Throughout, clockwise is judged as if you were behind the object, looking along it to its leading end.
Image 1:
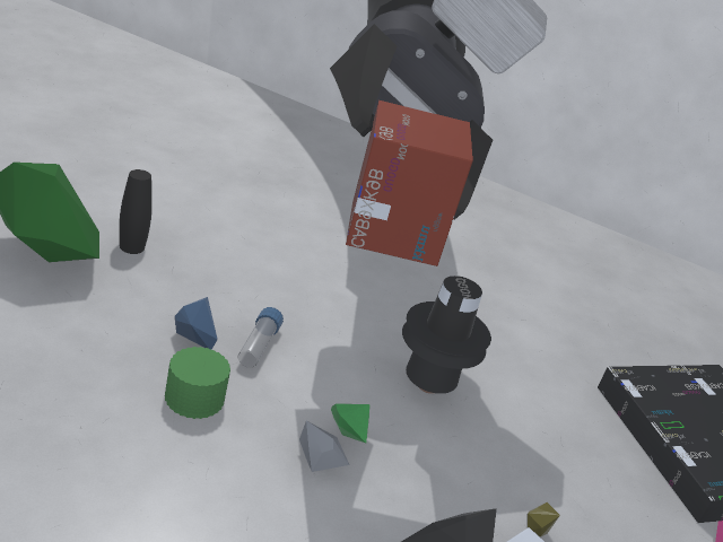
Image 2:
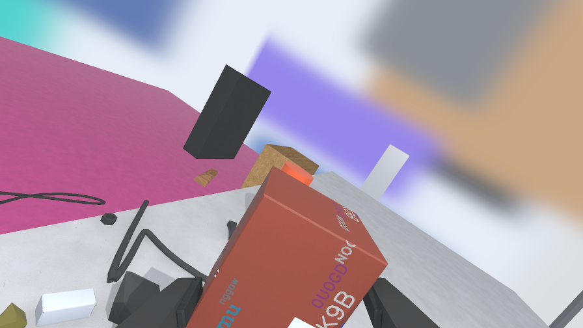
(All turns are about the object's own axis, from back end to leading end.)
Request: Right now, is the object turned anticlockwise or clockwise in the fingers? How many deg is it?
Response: clockwise, 31°
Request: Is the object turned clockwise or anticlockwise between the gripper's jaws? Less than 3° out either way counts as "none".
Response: clockwise
